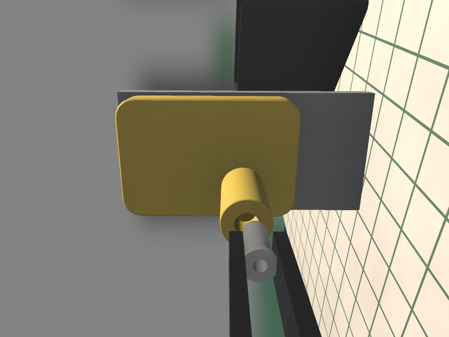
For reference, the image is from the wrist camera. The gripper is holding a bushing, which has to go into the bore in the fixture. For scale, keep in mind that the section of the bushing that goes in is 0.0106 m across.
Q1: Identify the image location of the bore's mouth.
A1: x=246, y=224

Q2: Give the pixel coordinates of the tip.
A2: x=254, y=231

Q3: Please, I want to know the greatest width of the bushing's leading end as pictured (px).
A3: 24

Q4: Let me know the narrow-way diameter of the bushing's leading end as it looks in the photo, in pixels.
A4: 21

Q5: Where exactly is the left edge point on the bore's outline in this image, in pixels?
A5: x=234, y=225

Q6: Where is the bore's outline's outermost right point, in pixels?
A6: x=259, y=222

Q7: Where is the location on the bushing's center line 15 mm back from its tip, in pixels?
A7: x=257, y=249

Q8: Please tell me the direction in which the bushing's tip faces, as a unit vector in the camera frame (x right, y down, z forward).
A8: [0.00, -0.31, 0.95]

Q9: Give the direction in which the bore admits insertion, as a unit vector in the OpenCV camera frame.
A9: [0.01, -0.31, 0.95]

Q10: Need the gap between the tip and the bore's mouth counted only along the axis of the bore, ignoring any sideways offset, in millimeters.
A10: 5.2

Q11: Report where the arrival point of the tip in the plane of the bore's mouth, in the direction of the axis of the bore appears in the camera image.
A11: x=253, y=225

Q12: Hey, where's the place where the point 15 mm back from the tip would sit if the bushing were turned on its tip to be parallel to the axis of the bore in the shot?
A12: x=257, y=248

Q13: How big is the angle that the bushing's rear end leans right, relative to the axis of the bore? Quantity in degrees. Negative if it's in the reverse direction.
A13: +0.1

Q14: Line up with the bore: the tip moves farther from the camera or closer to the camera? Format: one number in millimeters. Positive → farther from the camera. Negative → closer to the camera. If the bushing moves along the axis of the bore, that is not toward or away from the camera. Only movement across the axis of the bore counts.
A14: -1.3

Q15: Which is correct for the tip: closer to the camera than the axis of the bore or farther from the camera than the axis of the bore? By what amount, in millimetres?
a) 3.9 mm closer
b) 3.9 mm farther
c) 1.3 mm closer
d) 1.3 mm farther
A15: d

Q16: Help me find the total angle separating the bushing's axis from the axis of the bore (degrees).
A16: 0.2
